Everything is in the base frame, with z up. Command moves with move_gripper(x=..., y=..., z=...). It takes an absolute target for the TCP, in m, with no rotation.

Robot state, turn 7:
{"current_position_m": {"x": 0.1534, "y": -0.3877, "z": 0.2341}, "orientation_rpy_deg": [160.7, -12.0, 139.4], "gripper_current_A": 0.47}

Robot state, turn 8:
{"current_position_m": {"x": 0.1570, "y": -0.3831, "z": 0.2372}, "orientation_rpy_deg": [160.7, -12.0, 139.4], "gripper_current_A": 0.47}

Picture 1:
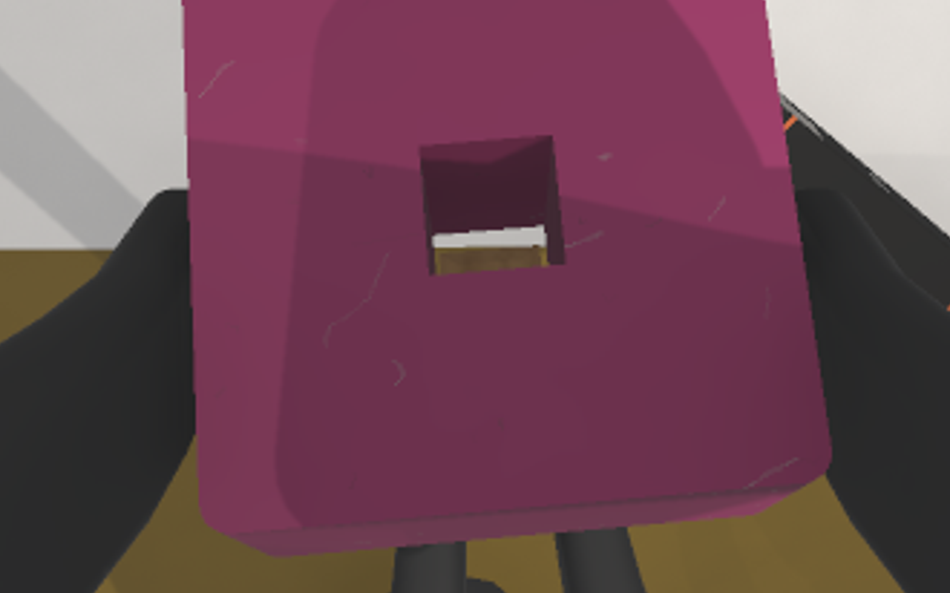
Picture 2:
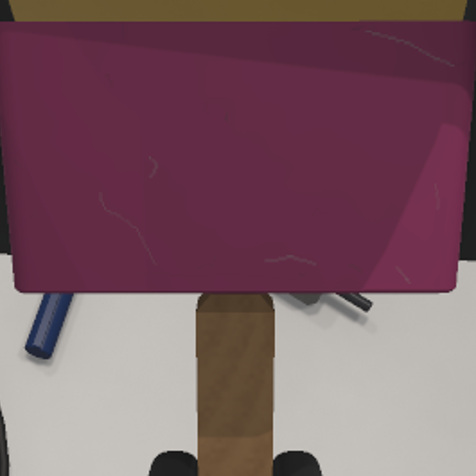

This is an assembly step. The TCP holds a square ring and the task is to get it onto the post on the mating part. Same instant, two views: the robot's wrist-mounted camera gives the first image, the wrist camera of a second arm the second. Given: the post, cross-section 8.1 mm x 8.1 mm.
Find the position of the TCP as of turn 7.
{"x": 0.1534, "y": -0.3877, "z": 0.2341}
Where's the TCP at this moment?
{"x": 0.1570, "y": -0.3831, "z": 0.2372}
